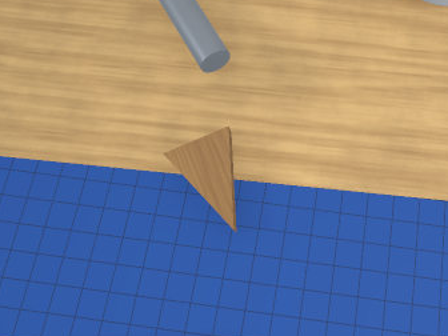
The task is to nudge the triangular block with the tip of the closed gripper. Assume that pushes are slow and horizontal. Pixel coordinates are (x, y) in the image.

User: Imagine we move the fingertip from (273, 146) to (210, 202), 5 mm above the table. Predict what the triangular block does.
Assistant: It slides, and turns clockwise by about 40° (seen from above).
